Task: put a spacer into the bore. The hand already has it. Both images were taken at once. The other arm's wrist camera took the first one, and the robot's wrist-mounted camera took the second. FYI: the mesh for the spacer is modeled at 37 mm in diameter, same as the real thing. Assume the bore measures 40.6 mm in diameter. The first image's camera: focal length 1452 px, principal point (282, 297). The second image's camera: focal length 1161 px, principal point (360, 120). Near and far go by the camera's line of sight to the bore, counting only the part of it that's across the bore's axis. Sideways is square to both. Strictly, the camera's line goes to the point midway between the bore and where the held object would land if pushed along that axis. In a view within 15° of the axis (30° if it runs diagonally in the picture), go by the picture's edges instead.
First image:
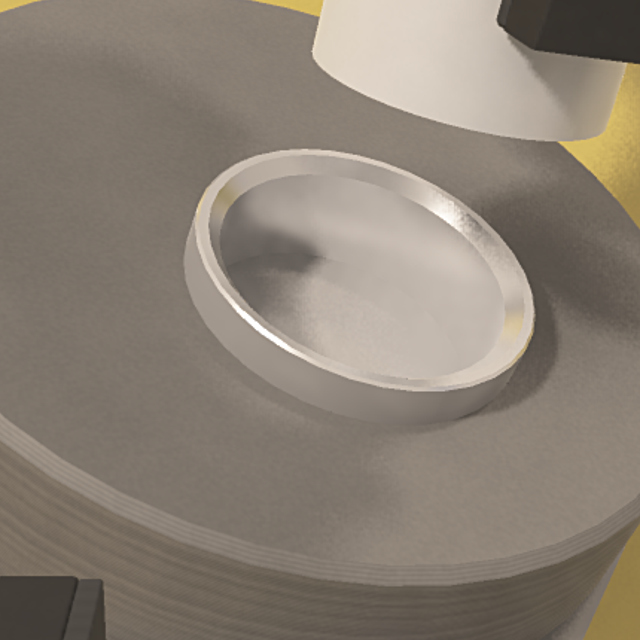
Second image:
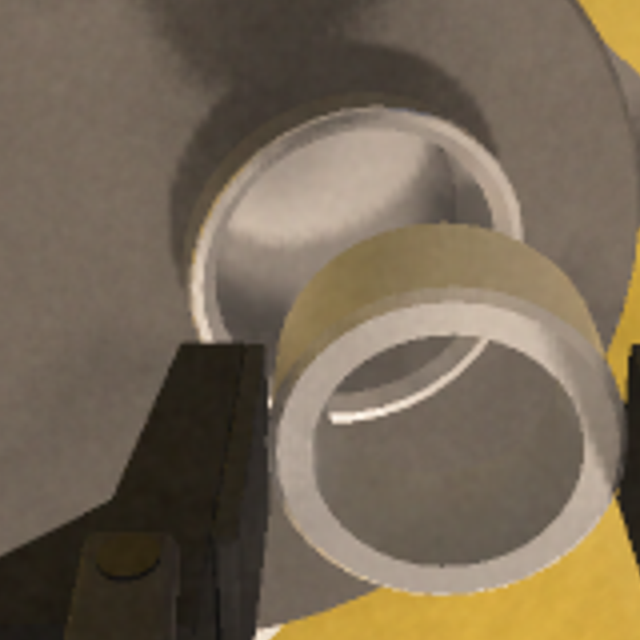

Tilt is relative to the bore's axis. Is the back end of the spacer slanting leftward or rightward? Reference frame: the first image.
It slants leftward.

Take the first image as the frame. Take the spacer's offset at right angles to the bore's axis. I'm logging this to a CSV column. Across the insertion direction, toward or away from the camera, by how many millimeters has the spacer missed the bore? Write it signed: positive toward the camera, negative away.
-1

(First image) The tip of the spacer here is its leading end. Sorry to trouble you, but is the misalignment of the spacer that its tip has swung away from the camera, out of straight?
No

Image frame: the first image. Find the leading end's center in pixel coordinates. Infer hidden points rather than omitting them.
(459, 84)

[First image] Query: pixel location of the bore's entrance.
(369, 258)

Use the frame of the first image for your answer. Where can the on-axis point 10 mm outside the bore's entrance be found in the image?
(394, 201)

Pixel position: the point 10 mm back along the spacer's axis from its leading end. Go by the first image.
(481, 5)

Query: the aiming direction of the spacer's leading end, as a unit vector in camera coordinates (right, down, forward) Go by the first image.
[-0.21, 0.89, 0.40]

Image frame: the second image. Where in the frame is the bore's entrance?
(364, 273)

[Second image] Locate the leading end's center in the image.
(437, 370)

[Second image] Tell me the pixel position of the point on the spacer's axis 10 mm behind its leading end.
(443, 420)

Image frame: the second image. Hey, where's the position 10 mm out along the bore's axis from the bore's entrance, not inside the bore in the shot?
(386, 307)

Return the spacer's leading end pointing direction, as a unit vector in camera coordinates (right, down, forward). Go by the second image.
[0.00, -0.33, 0.95]

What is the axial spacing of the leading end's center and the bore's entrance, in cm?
2.9

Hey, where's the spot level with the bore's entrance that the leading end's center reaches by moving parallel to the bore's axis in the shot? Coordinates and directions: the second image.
(364, 260)

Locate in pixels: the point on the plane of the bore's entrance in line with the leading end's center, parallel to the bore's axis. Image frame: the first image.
(382, 259)
